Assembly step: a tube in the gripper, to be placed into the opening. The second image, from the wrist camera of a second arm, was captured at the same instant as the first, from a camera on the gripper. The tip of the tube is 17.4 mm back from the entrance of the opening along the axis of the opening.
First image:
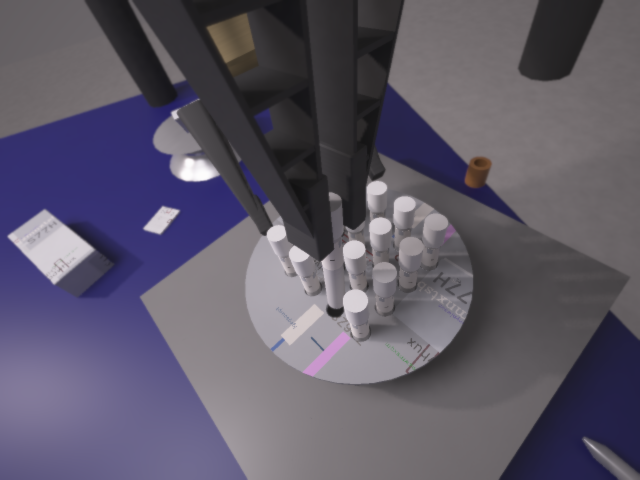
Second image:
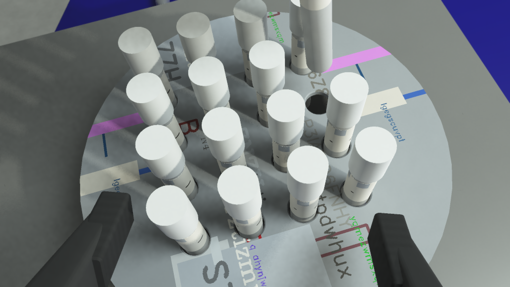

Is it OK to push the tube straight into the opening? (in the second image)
No. Tilt the tube's back end 5° right and 4° to the far side, pivoting on its tip. Shift the tube 1.3 mm right and 5.0 mm to the near side. Then slide it straight in.

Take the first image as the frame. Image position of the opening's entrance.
(335, 308)

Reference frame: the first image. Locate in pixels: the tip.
(336, 301)

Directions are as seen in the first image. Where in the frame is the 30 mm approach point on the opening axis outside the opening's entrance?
(327, 281)

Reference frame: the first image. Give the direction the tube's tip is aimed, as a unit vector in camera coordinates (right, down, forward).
[0.10, 0.67, 0.74]

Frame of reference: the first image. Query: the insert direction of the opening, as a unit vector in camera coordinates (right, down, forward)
[0.16, 0.59, 0.79]

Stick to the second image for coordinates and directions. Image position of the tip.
(319, 63)

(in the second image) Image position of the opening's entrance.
(318, 102)

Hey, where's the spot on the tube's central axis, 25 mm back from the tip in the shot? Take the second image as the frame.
(316, 14)

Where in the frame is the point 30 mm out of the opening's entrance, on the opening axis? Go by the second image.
(324, 51)

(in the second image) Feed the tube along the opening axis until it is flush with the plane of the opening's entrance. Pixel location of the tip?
(316, 91)

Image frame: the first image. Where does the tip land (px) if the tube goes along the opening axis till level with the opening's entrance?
(340, 315)
